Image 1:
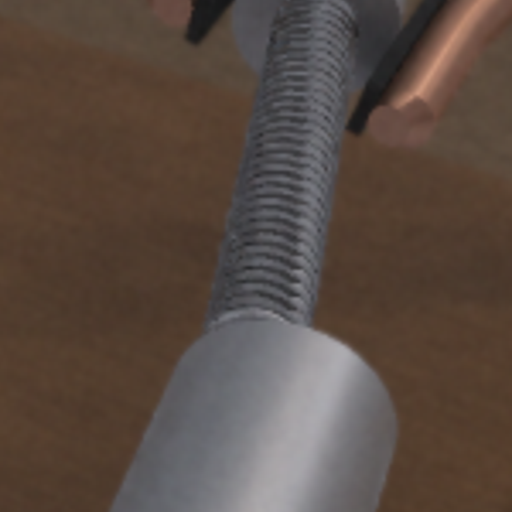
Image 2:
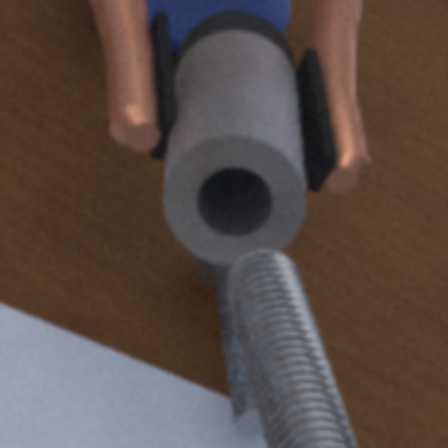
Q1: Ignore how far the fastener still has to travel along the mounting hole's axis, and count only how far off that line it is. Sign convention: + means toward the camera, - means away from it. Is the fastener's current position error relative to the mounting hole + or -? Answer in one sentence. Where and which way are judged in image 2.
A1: The error is -.

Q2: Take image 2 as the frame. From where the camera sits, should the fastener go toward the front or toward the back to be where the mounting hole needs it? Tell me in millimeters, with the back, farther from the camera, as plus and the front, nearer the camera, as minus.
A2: -5.7 mm

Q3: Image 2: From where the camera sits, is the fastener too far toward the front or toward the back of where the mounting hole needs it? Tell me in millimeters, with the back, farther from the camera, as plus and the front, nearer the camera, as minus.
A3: +5.7 mm

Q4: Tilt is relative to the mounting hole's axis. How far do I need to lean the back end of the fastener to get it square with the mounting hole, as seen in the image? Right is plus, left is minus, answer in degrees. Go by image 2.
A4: -8°

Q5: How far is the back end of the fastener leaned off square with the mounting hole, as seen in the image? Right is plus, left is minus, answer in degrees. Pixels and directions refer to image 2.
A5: 8°

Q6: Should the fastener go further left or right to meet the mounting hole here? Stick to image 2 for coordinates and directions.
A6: left
